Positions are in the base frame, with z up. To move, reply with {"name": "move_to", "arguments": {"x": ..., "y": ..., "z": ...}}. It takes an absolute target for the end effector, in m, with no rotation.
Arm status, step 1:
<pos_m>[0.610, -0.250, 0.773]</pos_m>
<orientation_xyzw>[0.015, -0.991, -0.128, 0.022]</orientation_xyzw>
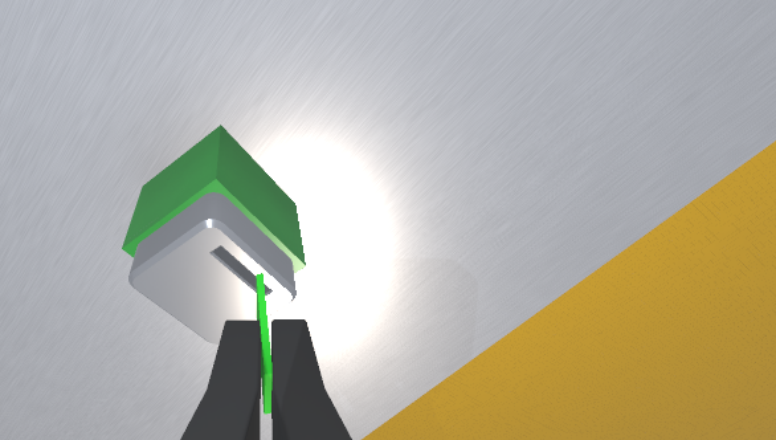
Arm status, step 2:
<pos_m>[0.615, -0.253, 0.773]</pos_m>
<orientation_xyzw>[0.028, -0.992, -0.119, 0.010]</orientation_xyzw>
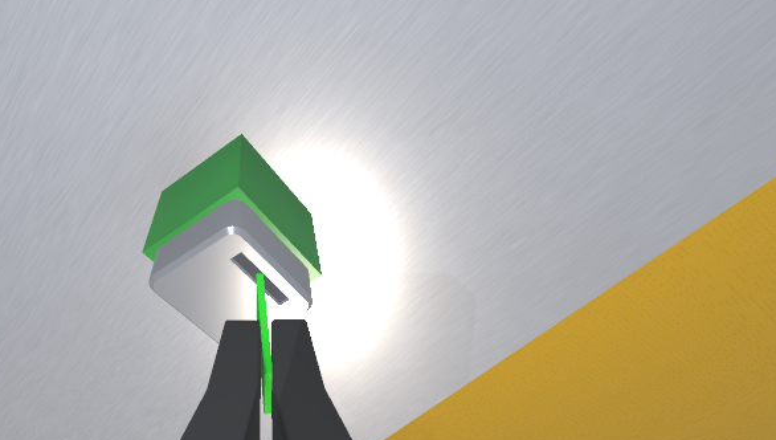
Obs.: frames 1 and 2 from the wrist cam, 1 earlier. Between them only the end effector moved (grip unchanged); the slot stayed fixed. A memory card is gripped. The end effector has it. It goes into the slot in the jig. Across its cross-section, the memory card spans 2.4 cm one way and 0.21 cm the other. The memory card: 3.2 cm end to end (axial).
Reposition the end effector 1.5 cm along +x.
{"name": "move_to", "arguments": {"x": 0.630, "y": -0.253, "z": 0.773}}
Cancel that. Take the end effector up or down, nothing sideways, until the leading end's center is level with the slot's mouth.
{"name": "move_to", "arguments": {"x": 0.615, "y": -0.253, "z": 0.764}}
